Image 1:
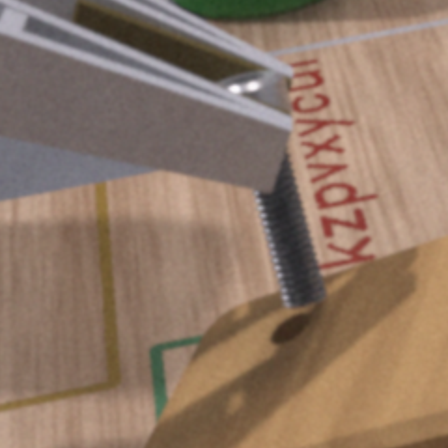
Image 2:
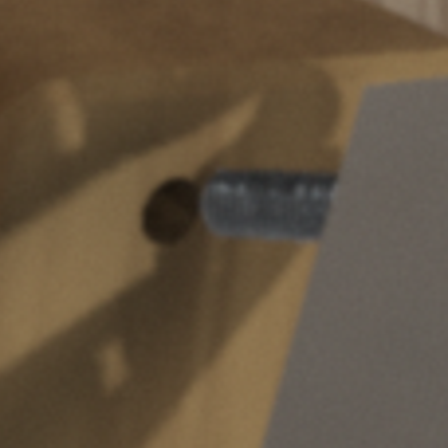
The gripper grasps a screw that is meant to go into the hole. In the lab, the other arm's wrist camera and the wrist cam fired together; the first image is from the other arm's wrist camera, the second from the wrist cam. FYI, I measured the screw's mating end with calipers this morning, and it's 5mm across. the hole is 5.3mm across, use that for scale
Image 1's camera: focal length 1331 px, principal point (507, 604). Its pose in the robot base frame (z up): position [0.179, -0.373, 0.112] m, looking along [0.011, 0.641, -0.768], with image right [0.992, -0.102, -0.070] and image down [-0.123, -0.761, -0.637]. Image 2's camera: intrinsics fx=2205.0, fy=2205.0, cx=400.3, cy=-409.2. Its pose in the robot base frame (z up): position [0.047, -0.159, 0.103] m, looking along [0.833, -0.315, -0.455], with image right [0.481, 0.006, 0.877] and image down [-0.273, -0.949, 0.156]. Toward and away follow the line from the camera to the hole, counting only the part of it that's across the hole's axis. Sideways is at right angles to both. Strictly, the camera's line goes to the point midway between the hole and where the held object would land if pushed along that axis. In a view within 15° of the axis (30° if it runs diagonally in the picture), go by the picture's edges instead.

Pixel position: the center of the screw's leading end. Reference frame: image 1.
(305, 300)
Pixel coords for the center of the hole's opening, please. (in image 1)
(290, 328)
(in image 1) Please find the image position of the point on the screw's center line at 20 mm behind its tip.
(253, 111)
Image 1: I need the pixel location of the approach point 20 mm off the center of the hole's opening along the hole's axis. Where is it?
(180, 176)
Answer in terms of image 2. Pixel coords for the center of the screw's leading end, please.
(223, 201)
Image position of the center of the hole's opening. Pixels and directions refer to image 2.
(171, 211)
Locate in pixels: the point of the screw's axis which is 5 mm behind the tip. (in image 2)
(274, 204)
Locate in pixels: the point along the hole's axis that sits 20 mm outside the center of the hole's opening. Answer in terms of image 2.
(335, 316)
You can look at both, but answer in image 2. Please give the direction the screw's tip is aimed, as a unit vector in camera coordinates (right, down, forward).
[-0.79, 0.13, 0.60]
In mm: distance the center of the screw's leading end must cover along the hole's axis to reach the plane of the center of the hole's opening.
2.0 mm
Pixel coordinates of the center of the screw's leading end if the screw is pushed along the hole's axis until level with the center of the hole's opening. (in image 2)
(207, 192)
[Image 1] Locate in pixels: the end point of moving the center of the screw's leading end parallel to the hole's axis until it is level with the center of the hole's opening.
(315, 314)
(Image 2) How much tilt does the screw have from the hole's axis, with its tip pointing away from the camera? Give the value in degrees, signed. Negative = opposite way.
-2.4
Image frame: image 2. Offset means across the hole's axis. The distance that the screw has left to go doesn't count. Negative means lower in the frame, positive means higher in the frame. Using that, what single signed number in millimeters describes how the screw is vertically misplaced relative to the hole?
+2.5 mm
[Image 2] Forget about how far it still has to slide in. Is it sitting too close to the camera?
No
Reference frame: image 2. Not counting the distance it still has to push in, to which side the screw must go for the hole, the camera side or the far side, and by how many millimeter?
To the camera side, 2.1 mm.
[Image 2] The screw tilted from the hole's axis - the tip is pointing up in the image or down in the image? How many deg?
Down, 20.2°
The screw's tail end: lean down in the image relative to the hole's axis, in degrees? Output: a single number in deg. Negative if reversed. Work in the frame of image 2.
-20.2
